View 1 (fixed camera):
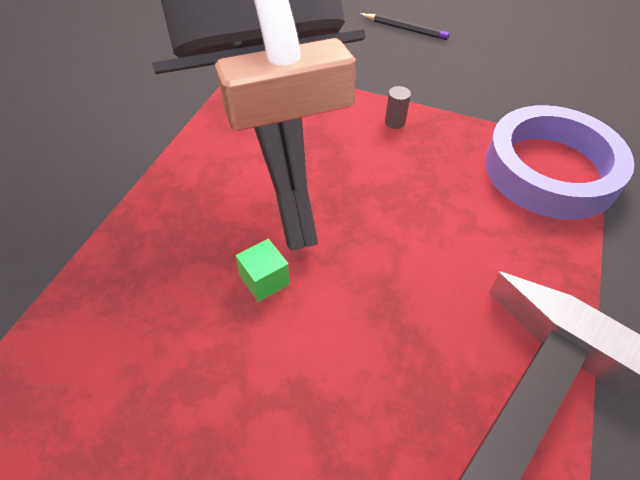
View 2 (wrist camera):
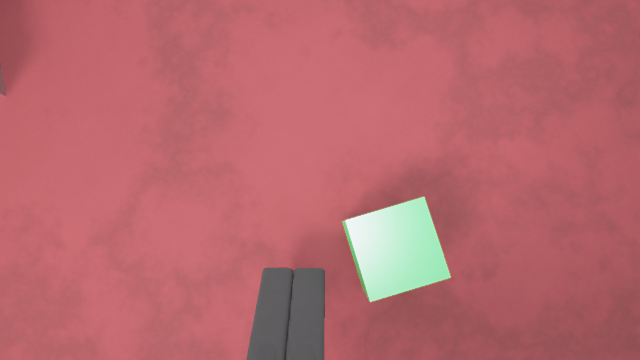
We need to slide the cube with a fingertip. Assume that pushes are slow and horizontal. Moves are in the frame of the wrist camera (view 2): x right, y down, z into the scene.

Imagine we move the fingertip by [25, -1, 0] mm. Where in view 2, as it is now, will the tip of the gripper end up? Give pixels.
[374, 283]

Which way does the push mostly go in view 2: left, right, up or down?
right

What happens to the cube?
It slides, and turns counterclockwise by about 35° (seen from above).

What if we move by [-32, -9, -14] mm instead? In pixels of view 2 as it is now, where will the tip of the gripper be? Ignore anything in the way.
[177, 269]

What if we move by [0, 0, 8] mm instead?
[296, 280]
